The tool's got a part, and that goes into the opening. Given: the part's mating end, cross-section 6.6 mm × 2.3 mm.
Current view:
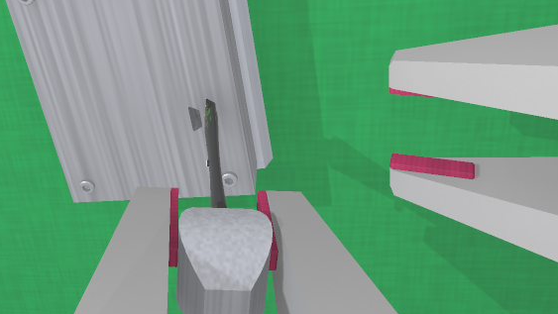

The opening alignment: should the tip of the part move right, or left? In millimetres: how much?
2.8 mm left
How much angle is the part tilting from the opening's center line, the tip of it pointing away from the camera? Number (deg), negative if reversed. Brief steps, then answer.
Tip at (209, 109)
50 mm back along its center line: (223, 273)
If it were straight, that would be at (173, 281)
The difference has a component of 16.9 px towards the camera
At about 4.55 px/mm, that's 16.9 / 4.55 = 3.7 mm
Its tail end leans asin(3.7 / 50) = 4° that way, so its tip points away from the camera
So: 4
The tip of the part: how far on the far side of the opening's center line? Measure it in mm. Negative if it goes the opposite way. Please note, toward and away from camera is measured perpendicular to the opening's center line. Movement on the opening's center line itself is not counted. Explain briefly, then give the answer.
Tip at (209, 109), opening at (195, 118)
Gap along the axis ≈ 0.4 mm
Pushed straight in, it lands at (210, 108)
Its miss has a component of 13.1 px towards the camera
Scale that way ≈ 3.56 px/mm
Offset = 13.1 / 3.56 = 3.7 mm
So: -3.7
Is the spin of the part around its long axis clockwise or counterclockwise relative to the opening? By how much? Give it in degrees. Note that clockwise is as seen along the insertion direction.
13° clockwise
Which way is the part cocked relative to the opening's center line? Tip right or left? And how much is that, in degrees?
8° left
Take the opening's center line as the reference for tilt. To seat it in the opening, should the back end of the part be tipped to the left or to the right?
left
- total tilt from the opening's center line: 9°
